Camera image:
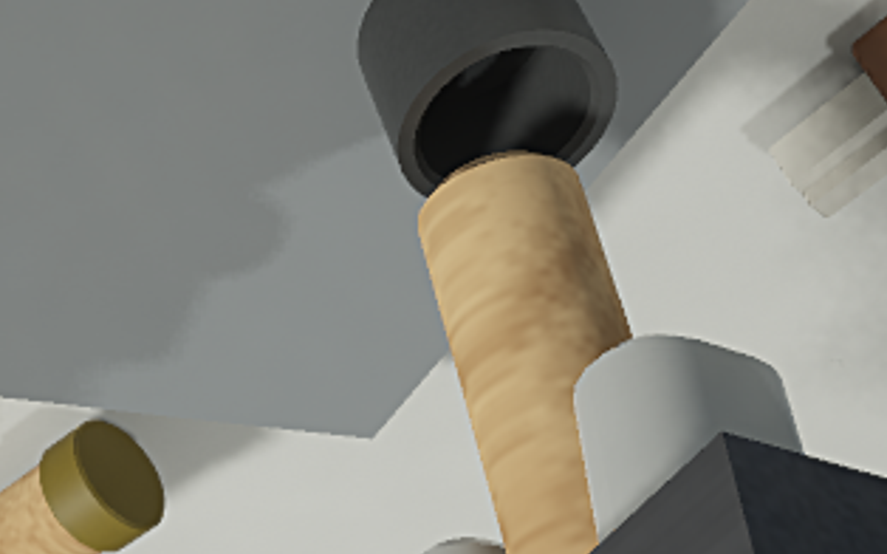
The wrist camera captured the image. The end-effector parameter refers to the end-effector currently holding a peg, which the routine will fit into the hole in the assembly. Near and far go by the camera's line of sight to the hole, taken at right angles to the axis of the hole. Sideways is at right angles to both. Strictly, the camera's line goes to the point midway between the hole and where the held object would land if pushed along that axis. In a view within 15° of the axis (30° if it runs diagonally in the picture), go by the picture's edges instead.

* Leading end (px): (493, 190)
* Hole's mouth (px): (508, 125)
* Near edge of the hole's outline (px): (482, 66)
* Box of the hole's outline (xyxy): [422, 52, 593, 190]
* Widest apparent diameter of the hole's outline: 183 px
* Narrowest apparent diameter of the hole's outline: 121 px
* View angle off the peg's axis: 58°
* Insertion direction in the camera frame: [-0.26, -0.80, 0.54]
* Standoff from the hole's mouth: 2.8 mm
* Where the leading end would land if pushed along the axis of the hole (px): (484, 168)
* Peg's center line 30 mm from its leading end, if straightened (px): (612, 453)
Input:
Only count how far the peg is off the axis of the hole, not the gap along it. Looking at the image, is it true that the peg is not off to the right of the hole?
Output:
Yes
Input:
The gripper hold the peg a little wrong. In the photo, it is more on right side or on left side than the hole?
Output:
Left side
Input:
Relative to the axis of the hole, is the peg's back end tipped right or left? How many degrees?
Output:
Left, 6°
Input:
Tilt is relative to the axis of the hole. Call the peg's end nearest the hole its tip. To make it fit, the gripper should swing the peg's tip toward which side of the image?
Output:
Left
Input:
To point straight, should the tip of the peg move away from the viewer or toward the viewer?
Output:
away
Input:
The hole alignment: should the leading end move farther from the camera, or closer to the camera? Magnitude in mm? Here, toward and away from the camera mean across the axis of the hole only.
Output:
Closer, 3.9 mm
